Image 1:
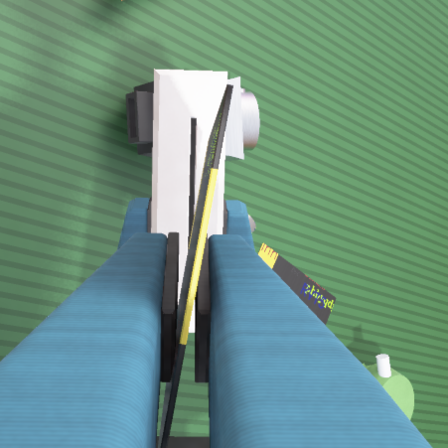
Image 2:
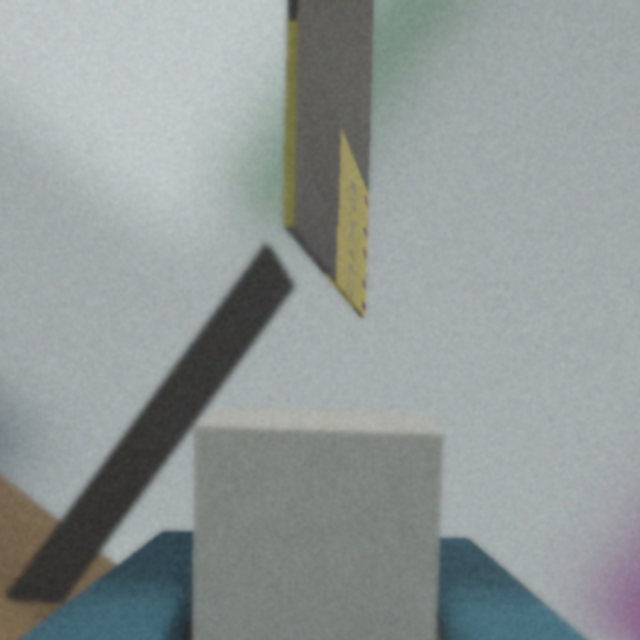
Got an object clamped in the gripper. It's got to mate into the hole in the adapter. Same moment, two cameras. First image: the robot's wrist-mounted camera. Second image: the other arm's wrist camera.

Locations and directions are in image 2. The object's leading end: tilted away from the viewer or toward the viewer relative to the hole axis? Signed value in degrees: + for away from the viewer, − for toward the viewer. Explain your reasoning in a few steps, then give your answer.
If it were straight, the object would be seen about 97° from end-on
It's seen about 99° from end-on
Its tail end leans 99 - 97 = 2° away from the viewer, so its leading end points toward the viewer
So: -2
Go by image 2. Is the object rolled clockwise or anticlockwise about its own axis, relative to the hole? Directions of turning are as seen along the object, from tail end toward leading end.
Clockwise
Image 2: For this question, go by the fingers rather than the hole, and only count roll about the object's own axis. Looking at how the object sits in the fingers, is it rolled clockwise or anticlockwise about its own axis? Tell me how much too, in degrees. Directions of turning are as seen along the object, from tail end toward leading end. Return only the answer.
9° clockwise
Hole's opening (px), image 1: [191, 215]
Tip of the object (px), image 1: [191, 242]
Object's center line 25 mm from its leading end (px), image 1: [191, 251]
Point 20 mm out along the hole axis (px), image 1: [191, 220]
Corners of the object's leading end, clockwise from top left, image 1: [206, 145], [210, 146], [175, 337], [172, 337]
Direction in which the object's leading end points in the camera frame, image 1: [-0.04, -0.06, 1.00]
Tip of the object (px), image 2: [334, 285]
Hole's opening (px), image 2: [330, 409]
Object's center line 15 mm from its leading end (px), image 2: [337, 142]
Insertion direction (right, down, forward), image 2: [-0.03, 0.99, 0.14]
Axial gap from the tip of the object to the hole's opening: 13.4 mm
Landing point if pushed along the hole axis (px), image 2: [331, 409]
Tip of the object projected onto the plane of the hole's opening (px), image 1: [190, 237]
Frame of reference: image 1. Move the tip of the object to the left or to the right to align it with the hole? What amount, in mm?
0.1 mm right
